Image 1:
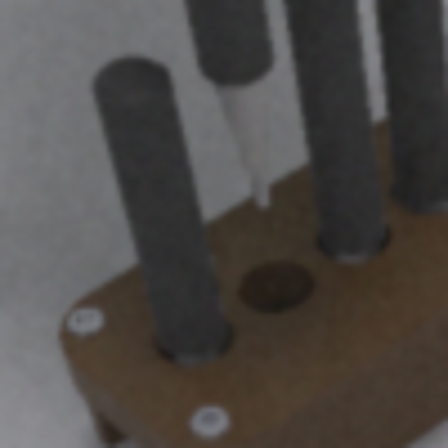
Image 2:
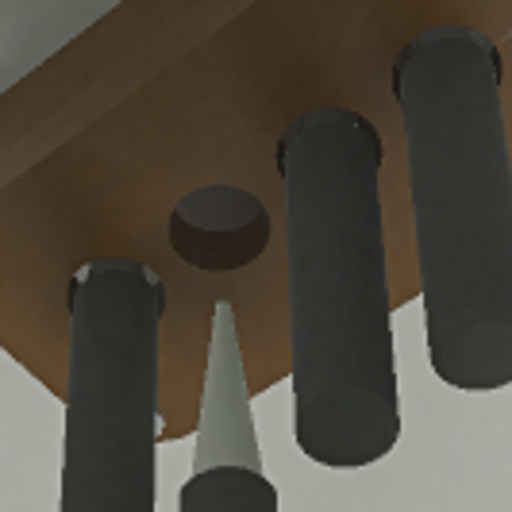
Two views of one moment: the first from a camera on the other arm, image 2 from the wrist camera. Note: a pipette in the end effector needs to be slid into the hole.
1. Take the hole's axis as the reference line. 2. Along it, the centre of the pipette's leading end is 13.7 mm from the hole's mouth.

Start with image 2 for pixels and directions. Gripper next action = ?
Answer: Tilt the pipette's back end 7 degrees toward the viewer, pivoting on its tip. Then slide it straight in.
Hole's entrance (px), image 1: (276, 286)
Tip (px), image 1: (263, 203)
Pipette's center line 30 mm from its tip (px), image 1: (228, 21)
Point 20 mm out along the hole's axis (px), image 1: (253, 168)
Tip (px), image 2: (223, 306)
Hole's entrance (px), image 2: (219, 229)
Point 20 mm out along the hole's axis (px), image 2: (220, 355)
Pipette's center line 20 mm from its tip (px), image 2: (227, 464)
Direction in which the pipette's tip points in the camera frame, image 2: [-0.01, -0.86, 0.51]
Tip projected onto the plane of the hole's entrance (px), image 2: (222, 221)
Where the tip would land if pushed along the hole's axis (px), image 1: (278, 282)
